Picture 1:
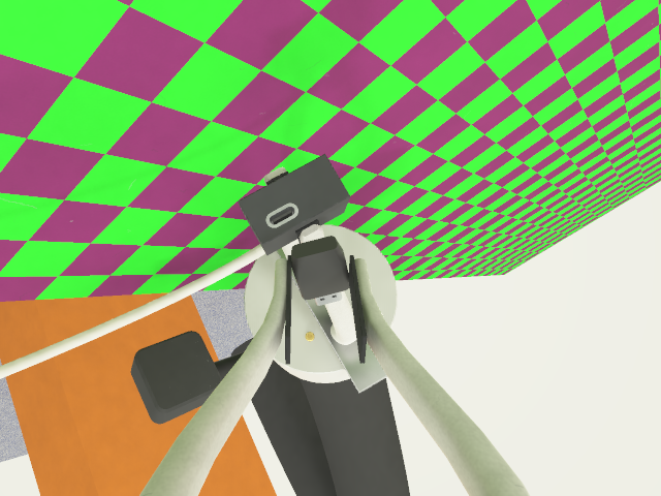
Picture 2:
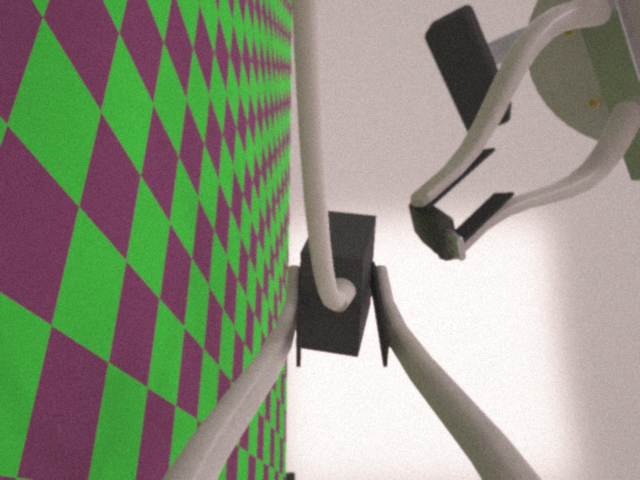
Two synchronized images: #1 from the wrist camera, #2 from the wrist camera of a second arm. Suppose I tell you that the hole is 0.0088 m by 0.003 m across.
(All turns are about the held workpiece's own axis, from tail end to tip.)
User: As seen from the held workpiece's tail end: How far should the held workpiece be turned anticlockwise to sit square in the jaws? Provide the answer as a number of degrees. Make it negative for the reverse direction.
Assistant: -10
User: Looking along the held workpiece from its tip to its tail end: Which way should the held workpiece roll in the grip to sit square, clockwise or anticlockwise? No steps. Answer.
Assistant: anticlockwise
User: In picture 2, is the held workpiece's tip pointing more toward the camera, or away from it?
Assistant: toward
